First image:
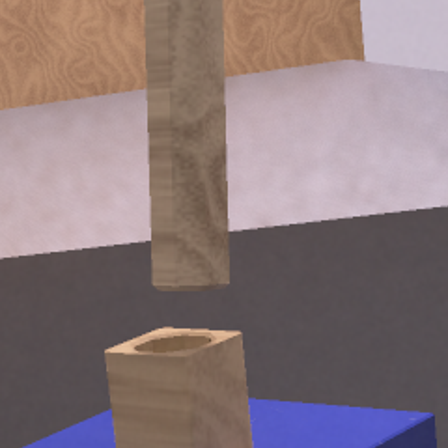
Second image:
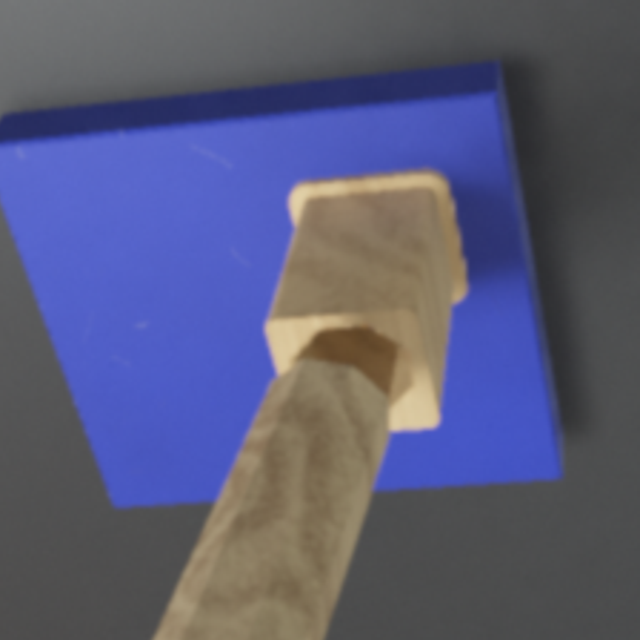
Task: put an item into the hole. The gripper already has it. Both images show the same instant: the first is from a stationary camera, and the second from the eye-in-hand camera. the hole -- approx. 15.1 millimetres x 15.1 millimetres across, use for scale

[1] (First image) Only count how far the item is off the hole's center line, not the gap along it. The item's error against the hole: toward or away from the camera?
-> Toward

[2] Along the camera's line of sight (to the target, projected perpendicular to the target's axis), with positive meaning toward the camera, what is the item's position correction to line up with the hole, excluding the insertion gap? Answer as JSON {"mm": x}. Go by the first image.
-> {"mm": -4}

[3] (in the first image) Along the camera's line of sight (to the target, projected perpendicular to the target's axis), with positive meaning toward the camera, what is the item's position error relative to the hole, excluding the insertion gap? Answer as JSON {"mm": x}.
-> {"mm": 4}

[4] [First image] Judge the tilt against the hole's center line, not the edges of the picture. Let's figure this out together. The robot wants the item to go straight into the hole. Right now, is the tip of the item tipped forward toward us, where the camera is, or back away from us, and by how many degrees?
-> Forward toward us, 7 degrees.

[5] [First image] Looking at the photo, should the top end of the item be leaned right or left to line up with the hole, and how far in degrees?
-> Left, 5°

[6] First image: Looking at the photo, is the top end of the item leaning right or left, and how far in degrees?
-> Right, 5°

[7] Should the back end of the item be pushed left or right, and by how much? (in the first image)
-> Left, 5°

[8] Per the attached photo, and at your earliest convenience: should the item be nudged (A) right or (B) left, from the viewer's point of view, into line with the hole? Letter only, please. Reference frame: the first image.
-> B

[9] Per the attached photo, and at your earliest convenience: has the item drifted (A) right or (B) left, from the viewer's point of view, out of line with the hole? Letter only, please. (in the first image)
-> A

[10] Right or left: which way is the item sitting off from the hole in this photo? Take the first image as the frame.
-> right
